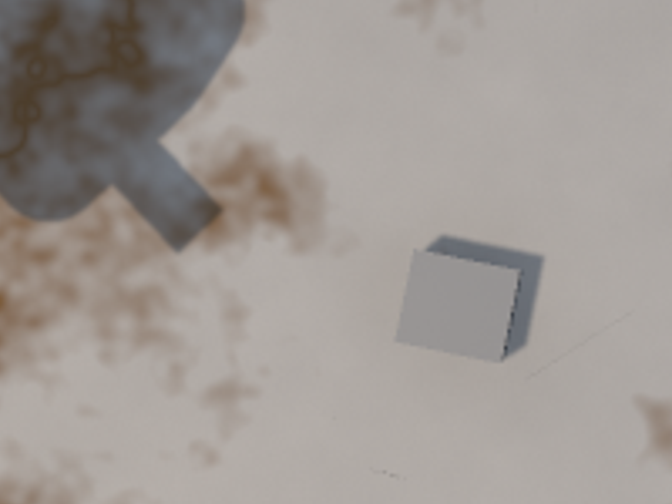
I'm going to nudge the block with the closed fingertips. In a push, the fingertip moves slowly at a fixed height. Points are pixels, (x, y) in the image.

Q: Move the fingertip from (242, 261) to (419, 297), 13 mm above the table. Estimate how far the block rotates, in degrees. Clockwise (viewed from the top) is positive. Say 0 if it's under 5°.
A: 0
